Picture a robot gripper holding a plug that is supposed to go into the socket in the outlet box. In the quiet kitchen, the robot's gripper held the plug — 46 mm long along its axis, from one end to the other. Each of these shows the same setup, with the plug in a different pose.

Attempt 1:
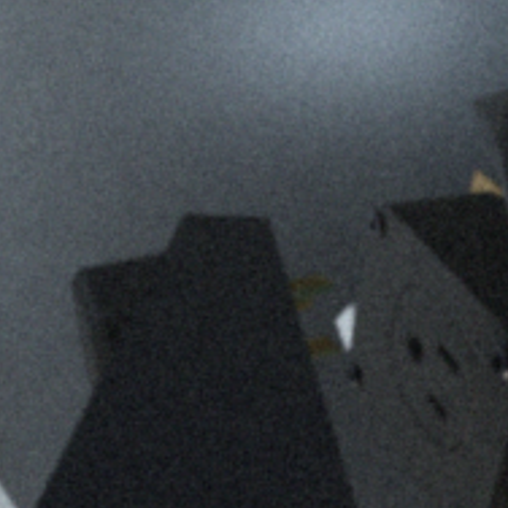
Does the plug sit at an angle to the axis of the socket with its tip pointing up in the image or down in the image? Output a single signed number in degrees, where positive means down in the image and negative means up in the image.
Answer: -2
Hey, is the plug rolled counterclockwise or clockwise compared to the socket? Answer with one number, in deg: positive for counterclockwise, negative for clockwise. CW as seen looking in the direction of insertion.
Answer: 18
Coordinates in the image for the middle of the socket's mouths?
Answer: (429, 366)
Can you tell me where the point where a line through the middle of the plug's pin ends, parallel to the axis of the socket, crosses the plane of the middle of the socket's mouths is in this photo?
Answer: (418, 287)
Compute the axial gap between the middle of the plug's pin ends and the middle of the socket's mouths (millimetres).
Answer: 21.6 mm

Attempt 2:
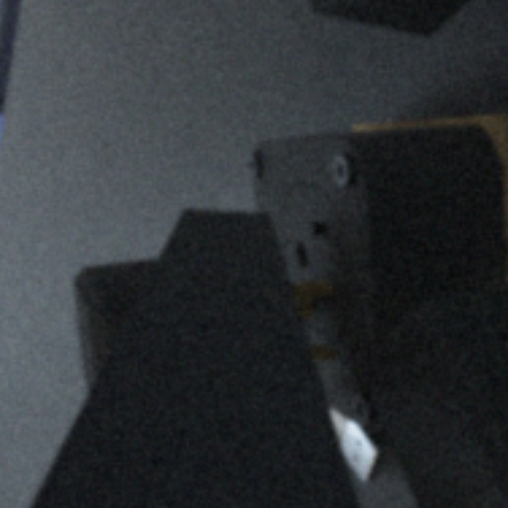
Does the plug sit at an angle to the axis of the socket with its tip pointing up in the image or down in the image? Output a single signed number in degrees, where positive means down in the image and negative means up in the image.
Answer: 1
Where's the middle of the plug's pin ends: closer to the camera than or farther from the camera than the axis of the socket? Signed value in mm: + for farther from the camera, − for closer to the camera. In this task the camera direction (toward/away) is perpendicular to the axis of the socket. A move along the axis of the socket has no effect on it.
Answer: -1.3
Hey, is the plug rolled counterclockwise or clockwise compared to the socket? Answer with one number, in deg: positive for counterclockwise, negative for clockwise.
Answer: -2
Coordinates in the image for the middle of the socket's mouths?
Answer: (312, 258)
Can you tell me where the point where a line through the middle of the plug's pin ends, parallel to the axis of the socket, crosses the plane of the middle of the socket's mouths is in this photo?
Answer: (324, 312)
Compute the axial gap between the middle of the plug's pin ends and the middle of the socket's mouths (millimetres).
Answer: 0.5 mm

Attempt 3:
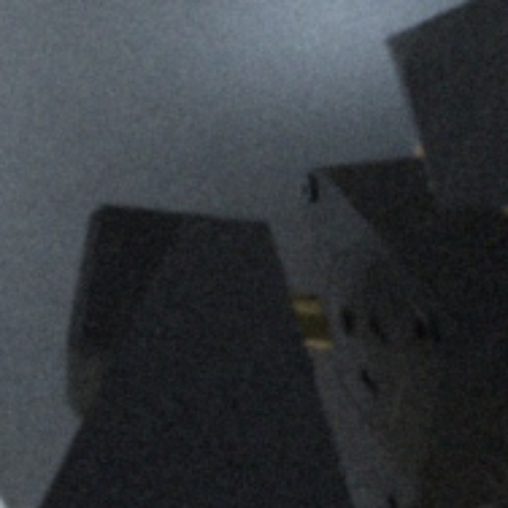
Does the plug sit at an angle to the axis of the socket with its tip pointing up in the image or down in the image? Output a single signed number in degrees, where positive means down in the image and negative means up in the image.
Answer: 16
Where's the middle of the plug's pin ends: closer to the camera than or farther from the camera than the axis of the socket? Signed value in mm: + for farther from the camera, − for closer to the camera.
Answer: 3.3
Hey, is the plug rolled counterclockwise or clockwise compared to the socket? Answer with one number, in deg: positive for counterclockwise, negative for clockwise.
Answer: -15
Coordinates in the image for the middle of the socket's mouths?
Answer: (360, 339)
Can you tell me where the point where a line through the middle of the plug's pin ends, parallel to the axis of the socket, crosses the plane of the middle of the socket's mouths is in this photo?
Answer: (350, 325)
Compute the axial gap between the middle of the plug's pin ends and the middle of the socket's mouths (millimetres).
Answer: 6.3 mm

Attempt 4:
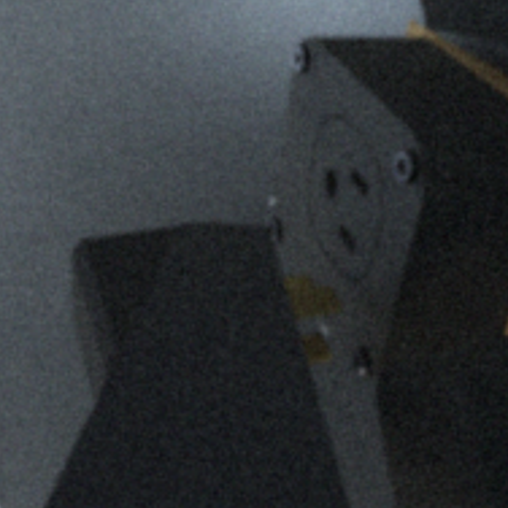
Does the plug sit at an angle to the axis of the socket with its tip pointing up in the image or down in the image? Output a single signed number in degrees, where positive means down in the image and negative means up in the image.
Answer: -3
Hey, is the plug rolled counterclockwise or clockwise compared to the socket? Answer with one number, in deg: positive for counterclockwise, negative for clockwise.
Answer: -5
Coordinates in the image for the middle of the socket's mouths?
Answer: (342, 197)
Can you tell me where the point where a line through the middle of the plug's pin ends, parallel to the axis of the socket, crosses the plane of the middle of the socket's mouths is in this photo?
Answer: (352, 301)
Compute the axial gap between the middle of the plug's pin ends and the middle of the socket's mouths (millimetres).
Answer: 6.6 mm

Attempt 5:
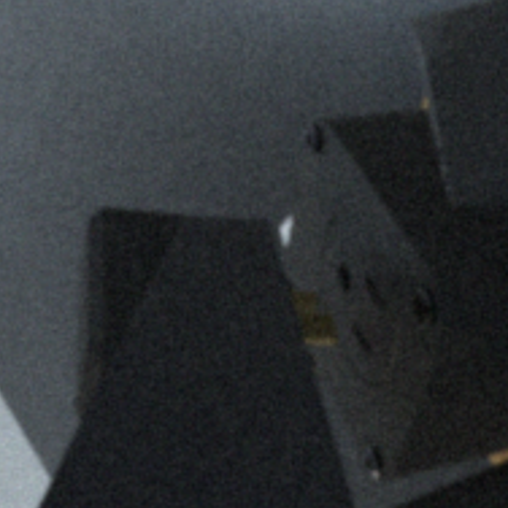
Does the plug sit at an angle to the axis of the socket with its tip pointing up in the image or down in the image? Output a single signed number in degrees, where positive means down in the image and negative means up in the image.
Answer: 13
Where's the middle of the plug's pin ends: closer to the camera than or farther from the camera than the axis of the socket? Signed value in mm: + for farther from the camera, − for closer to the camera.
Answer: 5.0
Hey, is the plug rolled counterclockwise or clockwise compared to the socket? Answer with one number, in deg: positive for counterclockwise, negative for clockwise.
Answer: -6
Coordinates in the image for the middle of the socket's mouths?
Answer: (356, 297)
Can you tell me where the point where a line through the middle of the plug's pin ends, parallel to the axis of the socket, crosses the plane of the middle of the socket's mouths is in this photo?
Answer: (350, 322)
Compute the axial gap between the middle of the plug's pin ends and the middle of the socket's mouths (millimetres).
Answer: 6.5 mm

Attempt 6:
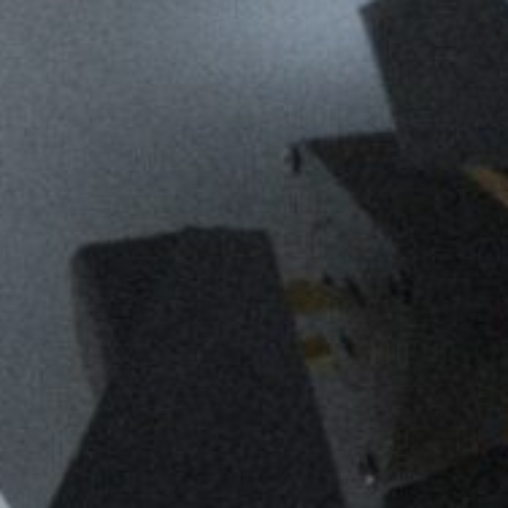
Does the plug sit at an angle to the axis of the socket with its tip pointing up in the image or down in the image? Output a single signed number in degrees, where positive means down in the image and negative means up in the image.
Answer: 0
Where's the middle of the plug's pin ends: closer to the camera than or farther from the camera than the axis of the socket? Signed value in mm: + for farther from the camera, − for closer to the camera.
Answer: 0.0
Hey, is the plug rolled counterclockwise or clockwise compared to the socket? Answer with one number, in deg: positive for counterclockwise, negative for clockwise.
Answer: 0
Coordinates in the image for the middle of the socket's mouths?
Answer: (340, 303)
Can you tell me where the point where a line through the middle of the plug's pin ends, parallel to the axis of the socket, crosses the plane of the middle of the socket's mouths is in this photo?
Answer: (340, 303)
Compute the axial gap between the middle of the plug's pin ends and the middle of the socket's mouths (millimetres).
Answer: 4.0 mm

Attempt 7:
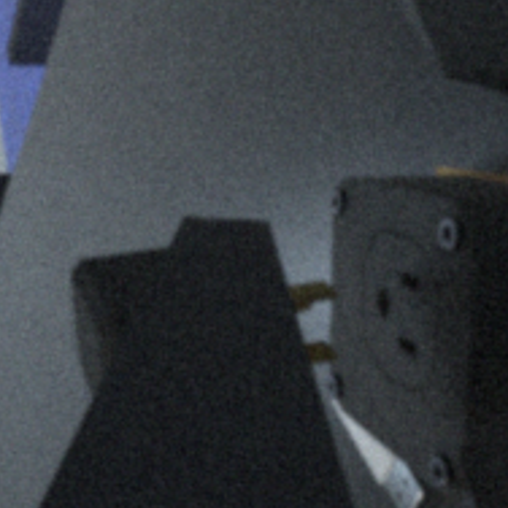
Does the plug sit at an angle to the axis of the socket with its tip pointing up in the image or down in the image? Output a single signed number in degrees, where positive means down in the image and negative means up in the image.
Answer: -5
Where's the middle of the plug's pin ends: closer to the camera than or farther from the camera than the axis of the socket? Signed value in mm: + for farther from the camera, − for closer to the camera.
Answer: 5.4
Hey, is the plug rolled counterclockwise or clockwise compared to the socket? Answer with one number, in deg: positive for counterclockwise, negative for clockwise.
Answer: -9
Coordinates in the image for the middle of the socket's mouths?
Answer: (396, 308)
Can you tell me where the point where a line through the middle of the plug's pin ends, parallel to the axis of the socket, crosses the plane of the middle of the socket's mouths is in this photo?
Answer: (384, 304)
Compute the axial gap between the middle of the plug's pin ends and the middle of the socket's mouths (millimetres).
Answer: 13.7 mm

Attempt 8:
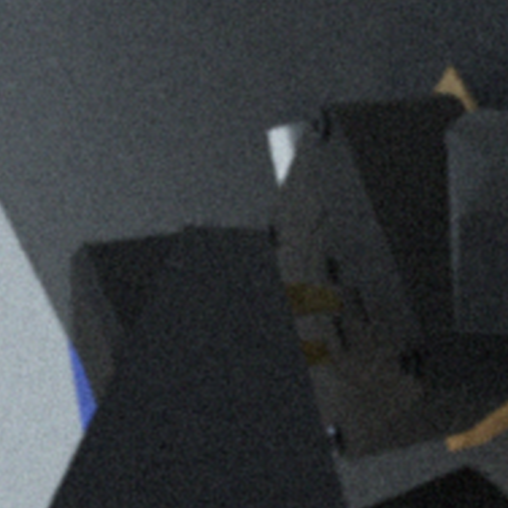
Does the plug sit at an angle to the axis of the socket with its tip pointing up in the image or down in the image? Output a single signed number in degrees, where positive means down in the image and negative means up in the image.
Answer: 1
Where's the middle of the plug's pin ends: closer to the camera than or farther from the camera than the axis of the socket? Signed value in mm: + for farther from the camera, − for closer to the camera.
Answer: 6.0
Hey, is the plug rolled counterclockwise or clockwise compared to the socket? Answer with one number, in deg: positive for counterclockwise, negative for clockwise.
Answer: 29
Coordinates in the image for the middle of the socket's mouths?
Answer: (342, 297)
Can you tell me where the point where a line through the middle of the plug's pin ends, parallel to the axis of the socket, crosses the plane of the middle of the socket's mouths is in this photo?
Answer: (331, 307)
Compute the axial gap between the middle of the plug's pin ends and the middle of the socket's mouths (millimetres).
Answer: 2.5 mm
